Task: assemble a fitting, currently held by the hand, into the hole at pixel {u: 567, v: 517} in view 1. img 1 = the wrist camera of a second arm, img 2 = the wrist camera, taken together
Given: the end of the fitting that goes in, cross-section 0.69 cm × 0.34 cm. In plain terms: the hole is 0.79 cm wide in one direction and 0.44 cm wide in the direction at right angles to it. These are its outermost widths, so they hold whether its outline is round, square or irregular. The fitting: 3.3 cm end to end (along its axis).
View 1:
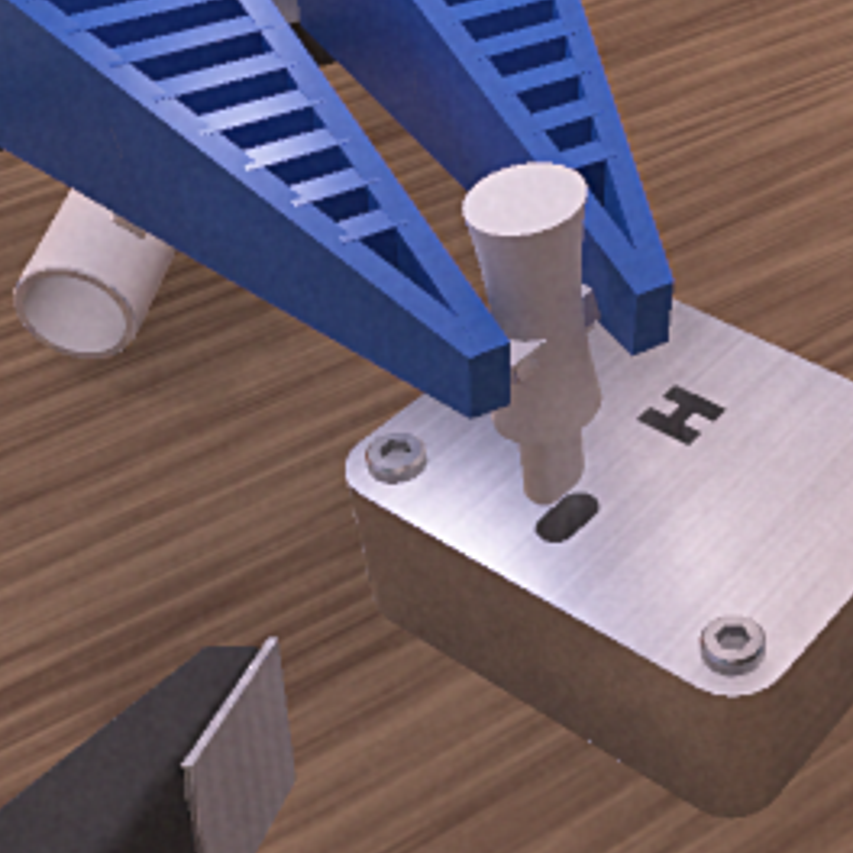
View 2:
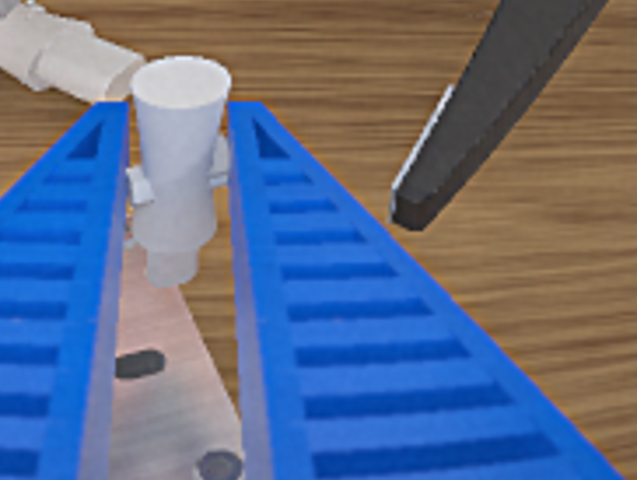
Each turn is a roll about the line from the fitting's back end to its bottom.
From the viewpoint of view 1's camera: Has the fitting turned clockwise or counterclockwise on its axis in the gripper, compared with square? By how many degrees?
counterclockwise, 19°

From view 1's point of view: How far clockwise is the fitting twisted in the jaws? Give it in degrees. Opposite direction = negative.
-19

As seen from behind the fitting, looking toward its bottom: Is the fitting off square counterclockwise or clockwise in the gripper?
counterclockwise
